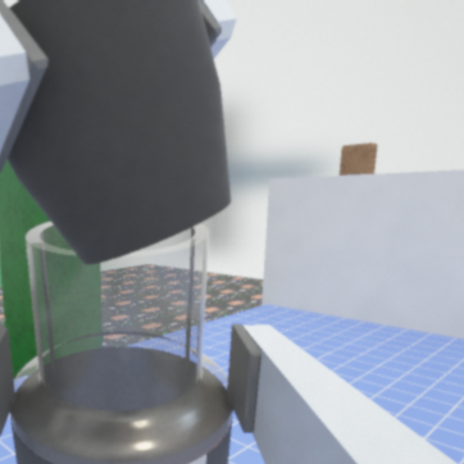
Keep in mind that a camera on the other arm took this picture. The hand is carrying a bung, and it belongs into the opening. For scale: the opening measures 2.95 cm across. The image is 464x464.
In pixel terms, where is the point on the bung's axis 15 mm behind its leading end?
(113, 128)

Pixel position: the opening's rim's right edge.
(194, 229)

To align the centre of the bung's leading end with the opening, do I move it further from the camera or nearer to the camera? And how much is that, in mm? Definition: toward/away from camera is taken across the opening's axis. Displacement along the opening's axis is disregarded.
22 mm further

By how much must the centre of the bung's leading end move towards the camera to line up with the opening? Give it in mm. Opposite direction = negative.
-22

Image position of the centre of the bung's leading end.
(154, 231)

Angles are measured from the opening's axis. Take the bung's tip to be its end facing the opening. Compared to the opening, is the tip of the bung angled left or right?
Right.

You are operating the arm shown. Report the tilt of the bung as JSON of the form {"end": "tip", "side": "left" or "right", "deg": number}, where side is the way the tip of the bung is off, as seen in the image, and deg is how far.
{"end": "tip", "side": "right", "deg": 22}

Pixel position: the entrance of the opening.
(117, 231)

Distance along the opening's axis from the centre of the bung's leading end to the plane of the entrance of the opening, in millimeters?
5 mm

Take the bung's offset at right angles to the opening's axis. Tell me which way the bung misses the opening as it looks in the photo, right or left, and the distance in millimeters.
Right, 6 millimeters

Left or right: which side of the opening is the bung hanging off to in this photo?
right

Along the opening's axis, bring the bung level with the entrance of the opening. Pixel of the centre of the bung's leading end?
(154, 265)

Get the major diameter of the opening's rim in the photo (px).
156

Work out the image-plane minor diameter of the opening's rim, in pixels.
37

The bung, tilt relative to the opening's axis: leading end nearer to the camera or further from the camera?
Nearer

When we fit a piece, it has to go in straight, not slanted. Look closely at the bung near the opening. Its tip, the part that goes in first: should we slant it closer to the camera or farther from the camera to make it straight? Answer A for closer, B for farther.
B

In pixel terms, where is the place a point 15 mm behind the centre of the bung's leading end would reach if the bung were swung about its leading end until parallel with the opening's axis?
(156, 117)
